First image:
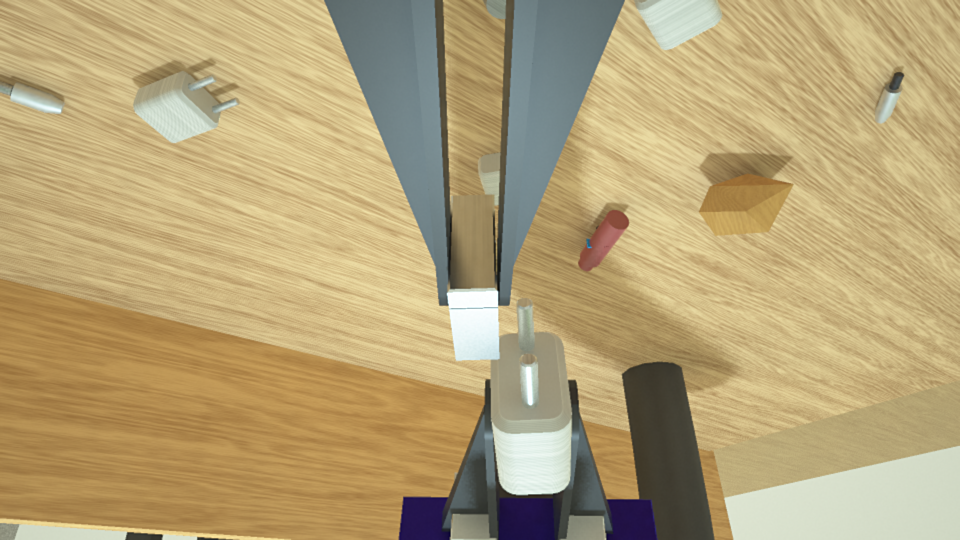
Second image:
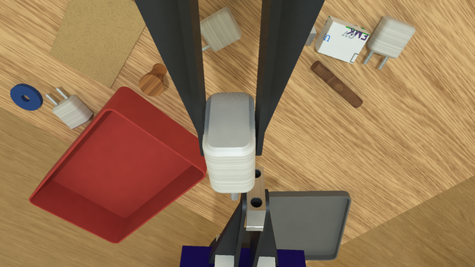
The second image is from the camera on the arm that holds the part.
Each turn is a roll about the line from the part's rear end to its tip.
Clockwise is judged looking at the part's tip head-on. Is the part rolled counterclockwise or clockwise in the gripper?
Counterclockwise
